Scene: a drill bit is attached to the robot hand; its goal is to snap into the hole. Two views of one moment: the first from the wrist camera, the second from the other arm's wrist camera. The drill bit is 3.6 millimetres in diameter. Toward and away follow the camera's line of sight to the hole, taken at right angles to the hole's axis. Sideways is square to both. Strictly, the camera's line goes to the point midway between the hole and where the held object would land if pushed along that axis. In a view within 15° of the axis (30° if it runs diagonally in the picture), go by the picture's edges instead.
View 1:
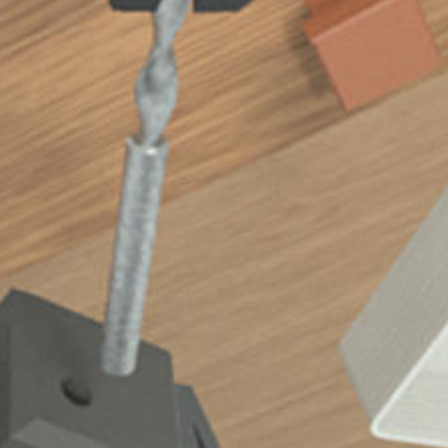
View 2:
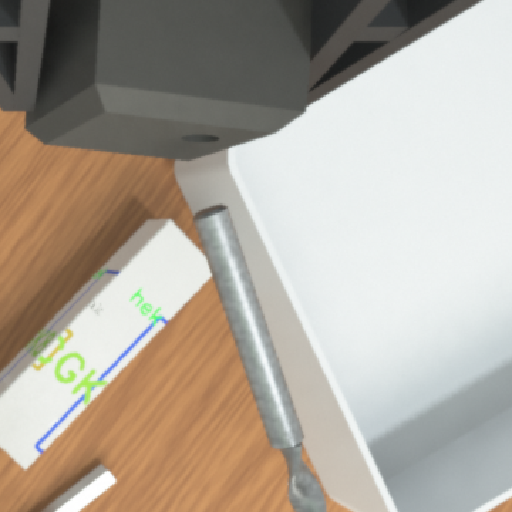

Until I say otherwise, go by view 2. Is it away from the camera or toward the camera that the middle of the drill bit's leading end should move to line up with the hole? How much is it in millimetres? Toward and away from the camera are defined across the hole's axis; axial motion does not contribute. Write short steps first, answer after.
View 2: leading end at [208, 209], hole at [200, 138]
View 1: leading end at [116, 365], hole at [76, 391]
Let g be the gap along the axis, d the offset away from view 2's camera, and s the offset to the right in view 2
s ≈ 1.3 mm
In view 2 it looks 7.0 mm out along the axis: 0.98 g + 0.2 d = 7.0
In view 1 it looks 1.1 mm across the axis (right is positive): -0.86 d - 0.51 s = 1.1
Solving: g = 7.6 mm, d = -2.1 mm
Final answer: 2.1 mm away
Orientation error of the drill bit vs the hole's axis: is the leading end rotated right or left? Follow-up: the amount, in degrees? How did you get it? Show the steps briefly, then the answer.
Leading end at [208, 209]
30 mm back along its center line: [297, 471]
If it were straight, that would be at [188, 507]
The difference has a component of 111.6 px right
At about 10.05 px/mm, that's 111.6 / 10.05 = 11.1 mm
Its back end leans asin(11.1 / 30) = 22° that way, so its leading end points left
Final answer: 22° left
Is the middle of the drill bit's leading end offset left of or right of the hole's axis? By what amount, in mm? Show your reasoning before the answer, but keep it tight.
Leading end at [208, 209], hole at [200, 138]
Gap along the axis ≈ 7.5 mm
Pushed straight in, it lands at [214, 134]
Its miss has a component of 13.4 px right
Scale that way ≈ 10.15 px/mm
Offset = 13.4 / 10.15 = 1.3 mm
Final answer: 1.3 mm right
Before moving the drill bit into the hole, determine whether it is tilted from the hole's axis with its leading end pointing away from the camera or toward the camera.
toward
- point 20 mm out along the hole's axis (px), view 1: [189, 270]
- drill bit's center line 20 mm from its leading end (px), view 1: [139, 201]
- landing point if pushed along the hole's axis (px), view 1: [75, 408]
